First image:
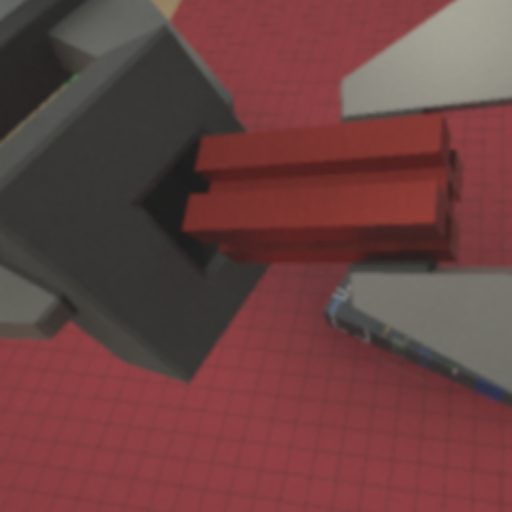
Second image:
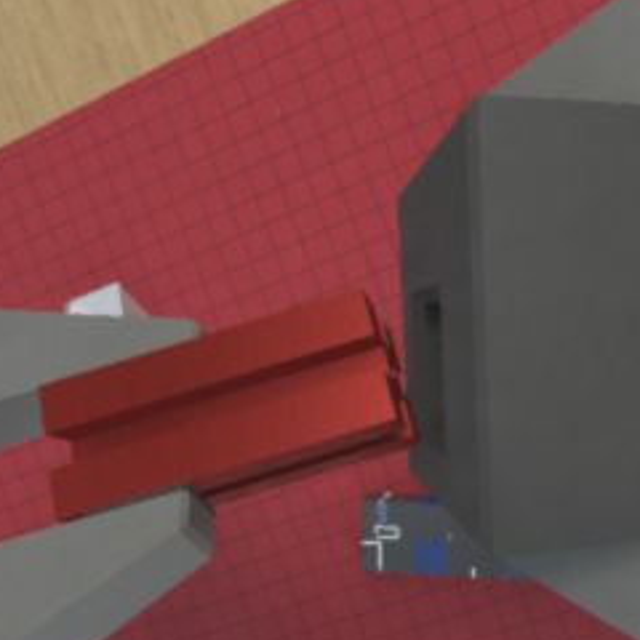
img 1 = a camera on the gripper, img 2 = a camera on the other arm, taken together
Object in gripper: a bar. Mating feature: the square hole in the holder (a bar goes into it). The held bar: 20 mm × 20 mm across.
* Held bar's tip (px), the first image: (220, 203)
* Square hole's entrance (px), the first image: (206, 204)
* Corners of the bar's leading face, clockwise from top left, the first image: (202, 137), (252, 181), (237, 263), (182, 230)
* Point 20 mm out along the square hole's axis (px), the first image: (265, 200)
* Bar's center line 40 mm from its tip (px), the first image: (404, 194)
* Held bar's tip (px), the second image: (393, 370)
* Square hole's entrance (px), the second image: (426, 368)
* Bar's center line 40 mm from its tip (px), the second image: (143, 446)
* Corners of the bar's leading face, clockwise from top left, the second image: (361, 287), (391, 332), (421, 443), (396, 417)
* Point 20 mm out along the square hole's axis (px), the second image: (292, 374)
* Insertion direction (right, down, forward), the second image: [0.96, -0.06, 0.27]
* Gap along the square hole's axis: 5.1 mm
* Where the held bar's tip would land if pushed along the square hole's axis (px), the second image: (426, 369)
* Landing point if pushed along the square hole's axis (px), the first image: (206, 204)
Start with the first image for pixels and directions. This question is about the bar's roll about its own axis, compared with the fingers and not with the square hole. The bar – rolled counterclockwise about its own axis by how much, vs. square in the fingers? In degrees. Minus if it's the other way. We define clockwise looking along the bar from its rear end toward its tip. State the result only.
-26
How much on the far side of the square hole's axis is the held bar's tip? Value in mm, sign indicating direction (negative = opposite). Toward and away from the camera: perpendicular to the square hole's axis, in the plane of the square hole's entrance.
+0.2
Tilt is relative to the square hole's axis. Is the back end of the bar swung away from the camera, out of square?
Yes
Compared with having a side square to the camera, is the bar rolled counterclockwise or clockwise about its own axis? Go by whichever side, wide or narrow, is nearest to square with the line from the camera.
Clockwise
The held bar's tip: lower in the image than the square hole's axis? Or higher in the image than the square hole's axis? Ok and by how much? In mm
0.0 mm
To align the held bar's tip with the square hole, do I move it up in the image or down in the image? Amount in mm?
0.0 mm
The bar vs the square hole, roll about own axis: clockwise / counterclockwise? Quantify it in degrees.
Counterclockwise, 22 deg
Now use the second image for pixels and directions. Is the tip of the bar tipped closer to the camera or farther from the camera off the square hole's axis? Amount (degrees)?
Closer, 15 deg
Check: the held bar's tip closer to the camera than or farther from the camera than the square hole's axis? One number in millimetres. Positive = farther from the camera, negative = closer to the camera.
+0.1
